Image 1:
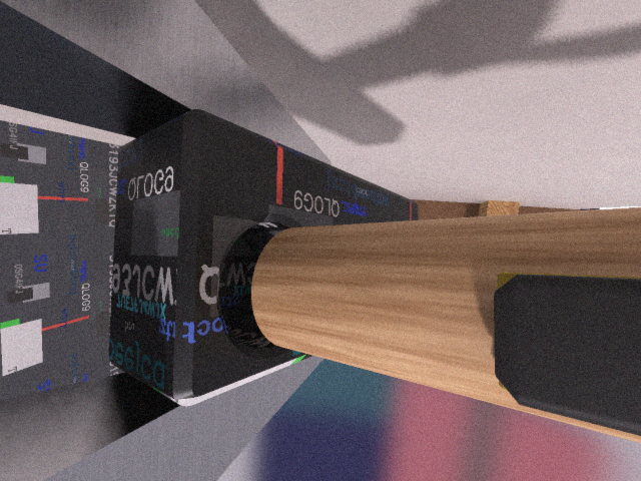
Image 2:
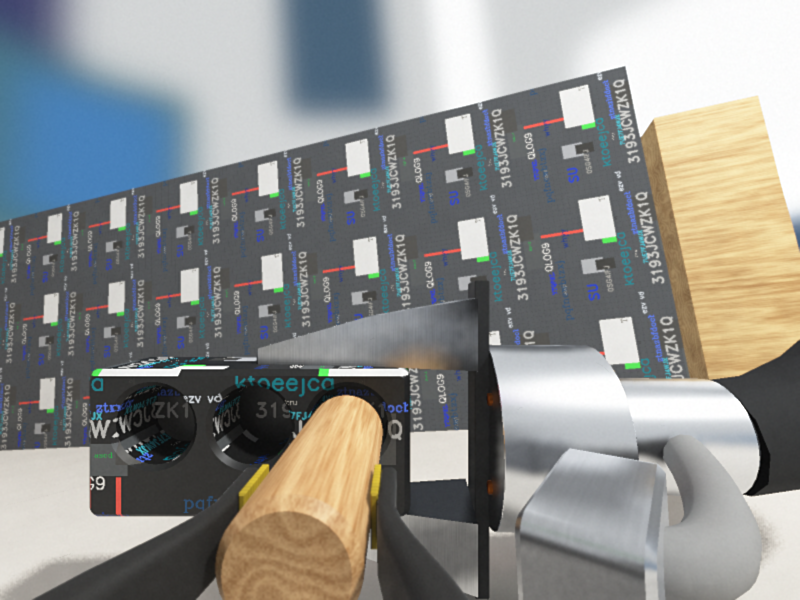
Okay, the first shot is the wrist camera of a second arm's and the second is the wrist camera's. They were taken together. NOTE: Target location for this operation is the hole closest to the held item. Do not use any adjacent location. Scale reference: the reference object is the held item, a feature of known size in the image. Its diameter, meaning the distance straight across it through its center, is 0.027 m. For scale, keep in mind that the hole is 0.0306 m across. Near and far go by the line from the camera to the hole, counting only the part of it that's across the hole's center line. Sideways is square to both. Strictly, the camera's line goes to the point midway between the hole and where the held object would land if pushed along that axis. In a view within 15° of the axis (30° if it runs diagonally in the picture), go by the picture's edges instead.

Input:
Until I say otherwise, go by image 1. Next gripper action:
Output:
It's lined up and straight, so push it straight in.
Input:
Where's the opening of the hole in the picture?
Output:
(278, 284)
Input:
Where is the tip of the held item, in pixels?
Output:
(290, 285)
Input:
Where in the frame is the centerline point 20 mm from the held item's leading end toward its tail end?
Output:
(367, 293)
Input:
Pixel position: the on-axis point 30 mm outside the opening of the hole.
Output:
(396, 295)
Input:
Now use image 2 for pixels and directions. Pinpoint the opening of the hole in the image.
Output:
(348, 426)
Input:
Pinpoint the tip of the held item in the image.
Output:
(346, 430)
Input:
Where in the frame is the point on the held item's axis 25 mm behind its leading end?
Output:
(334, 458)
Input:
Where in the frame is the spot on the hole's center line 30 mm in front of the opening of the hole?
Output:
(334, 460)
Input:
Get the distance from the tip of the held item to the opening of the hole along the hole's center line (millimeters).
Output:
4.1
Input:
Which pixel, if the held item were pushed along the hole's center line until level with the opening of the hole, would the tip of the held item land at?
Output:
(348, 426)
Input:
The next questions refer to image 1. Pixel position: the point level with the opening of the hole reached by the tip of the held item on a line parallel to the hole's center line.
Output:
(278, 284)
